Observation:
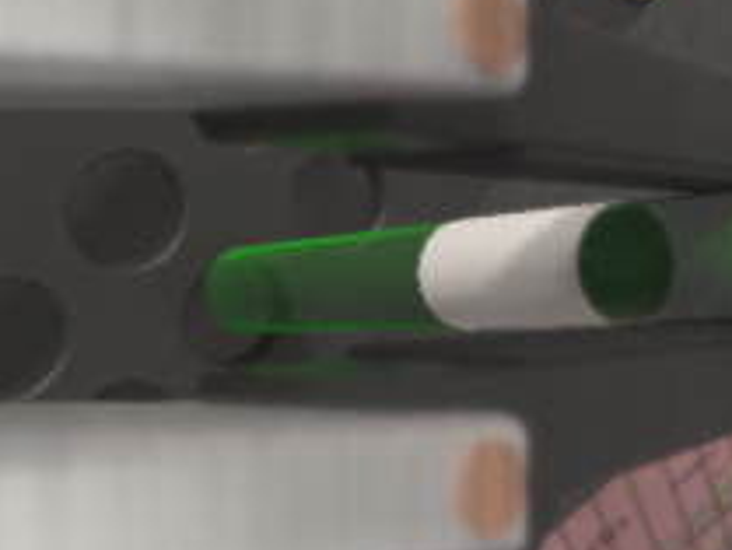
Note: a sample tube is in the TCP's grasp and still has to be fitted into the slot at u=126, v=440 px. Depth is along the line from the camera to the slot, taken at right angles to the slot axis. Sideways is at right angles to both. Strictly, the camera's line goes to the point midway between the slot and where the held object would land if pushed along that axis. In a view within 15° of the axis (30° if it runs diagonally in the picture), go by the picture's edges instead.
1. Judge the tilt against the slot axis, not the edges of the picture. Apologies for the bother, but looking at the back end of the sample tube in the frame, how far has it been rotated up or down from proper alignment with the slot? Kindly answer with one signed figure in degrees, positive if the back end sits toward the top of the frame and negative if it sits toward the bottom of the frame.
+10°
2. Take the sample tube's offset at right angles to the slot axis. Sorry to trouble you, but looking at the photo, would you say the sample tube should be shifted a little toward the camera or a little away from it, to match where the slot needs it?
toward
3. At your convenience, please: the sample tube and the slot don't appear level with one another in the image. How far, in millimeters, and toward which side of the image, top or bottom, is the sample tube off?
Toward the top, 20.2 mm
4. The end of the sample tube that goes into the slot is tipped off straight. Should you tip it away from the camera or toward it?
toward
